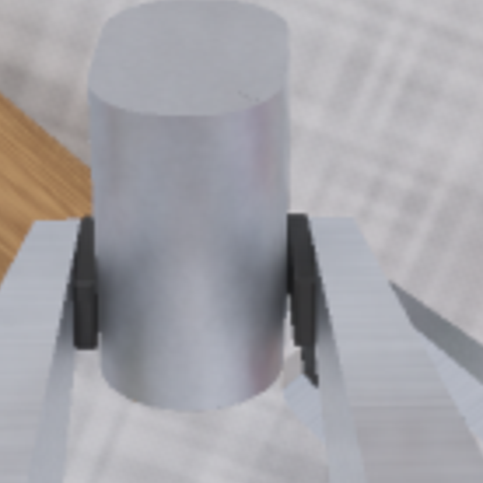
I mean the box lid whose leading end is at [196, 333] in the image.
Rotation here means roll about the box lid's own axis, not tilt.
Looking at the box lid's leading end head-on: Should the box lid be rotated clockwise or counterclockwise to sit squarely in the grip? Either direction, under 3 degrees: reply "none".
clockwise
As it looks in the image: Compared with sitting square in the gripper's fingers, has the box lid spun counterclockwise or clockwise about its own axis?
clockwise
